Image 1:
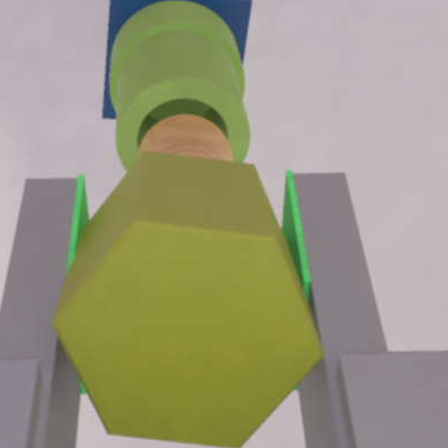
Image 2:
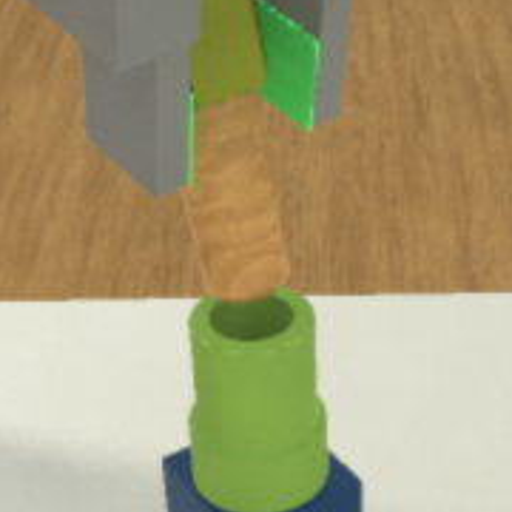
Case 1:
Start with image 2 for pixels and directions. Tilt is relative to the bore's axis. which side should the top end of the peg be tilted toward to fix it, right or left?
right

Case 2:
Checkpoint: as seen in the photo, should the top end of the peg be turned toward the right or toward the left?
right

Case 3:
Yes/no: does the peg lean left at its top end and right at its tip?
yes

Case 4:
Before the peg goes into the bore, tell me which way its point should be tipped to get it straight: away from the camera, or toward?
Away

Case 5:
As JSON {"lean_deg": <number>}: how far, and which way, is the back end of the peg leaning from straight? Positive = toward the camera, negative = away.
{"lean_deg": -8}
